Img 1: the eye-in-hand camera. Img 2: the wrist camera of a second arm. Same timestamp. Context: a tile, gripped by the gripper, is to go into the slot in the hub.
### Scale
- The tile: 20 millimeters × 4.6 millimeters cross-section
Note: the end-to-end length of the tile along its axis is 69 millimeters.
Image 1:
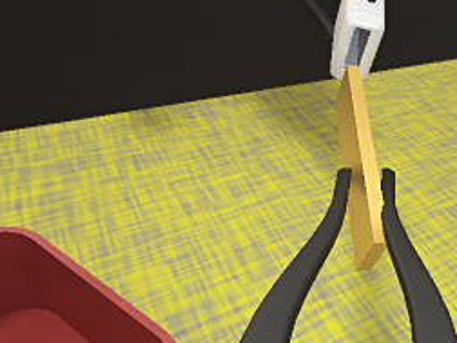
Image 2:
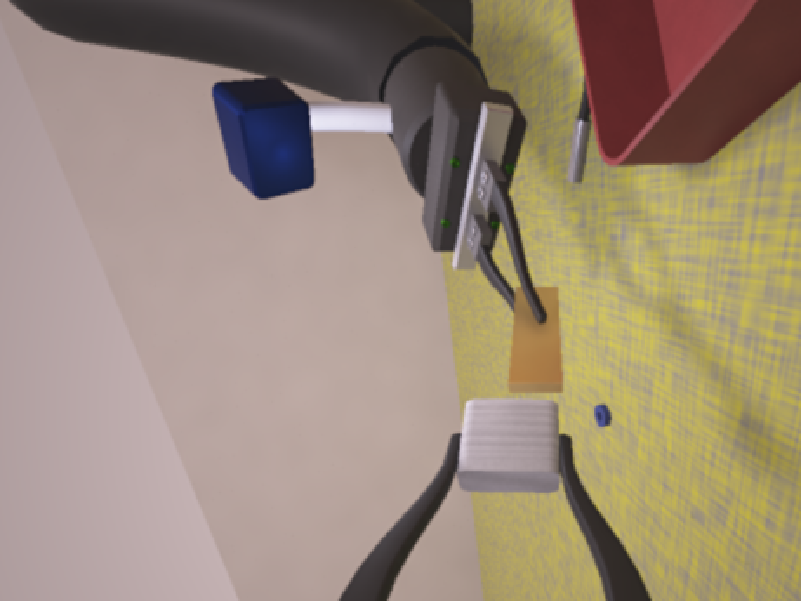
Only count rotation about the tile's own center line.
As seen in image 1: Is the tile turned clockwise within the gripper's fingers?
yes
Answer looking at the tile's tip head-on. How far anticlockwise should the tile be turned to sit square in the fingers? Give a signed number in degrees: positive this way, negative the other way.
-18
